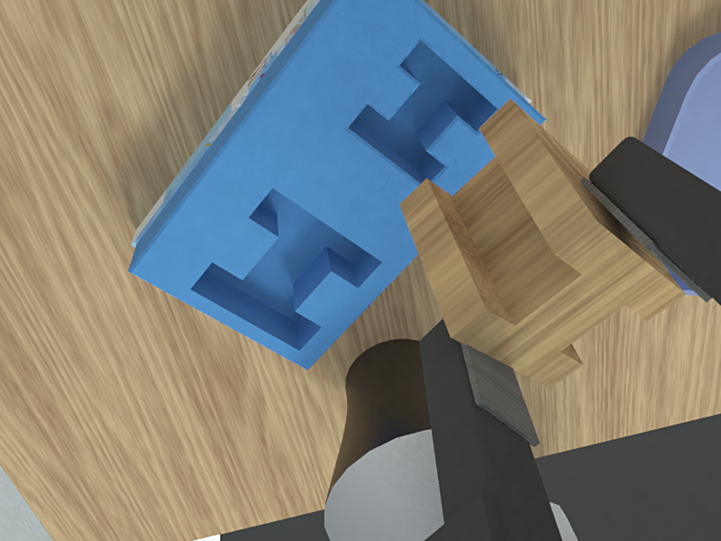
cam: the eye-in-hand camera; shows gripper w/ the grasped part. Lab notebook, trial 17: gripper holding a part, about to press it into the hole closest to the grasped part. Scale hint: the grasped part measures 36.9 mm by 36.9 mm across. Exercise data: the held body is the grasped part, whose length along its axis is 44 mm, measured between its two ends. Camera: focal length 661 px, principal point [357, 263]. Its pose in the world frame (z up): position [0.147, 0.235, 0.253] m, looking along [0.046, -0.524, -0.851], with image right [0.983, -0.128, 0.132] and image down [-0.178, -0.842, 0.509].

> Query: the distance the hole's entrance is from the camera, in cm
23.7 cm
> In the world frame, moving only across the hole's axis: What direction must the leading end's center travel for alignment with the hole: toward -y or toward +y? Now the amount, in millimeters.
-y, 3.9 mm
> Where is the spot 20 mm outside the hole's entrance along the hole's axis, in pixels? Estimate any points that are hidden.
[437, 139]
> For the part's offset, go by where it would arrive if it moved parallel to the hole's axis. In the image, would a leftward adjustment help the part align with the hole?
Yes
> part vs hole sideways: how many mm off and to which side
3.9 mm, right
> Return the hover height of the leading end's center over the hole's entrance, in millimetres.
69.0 mm
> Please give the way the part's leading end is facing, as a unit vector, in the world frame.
[-0.04, 0.23, -0.97]
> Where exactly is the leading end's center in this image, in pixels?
[498, 188]
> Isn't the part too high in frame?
Yes
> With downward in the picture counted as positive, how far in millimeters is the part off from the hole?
-4.4 mm
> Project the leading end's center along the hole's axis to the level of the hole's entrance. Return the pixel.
[435, 106]
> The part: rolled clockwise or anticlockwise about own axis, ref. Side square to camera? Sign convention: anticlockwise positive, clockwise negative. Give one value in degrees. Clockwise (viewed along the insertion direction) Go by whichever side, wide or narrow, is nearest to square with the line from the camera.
17
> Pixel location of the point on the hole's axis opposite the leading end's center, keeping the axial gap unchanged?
[481, 205]
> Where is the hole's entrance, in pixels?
[423, 119]
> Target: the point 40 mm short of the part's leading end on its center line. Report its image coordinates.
[562, 301]
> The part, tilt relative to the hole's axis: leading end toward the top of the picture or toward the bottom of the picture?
Up
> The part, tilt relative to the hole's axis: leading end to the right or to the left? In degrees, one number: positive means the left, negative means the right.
4
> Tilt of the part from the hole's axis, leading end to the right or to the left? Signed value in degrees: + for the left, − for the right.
4
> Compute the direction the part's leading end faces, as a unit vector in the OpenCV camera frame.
[-0.19, -0.68, 0.71]
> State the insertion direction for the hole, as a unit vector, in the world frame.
[0.00, 0.00, -1.00]
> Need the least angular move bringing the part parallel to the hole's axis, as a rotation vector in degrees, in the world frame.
[-13, -2, 0]
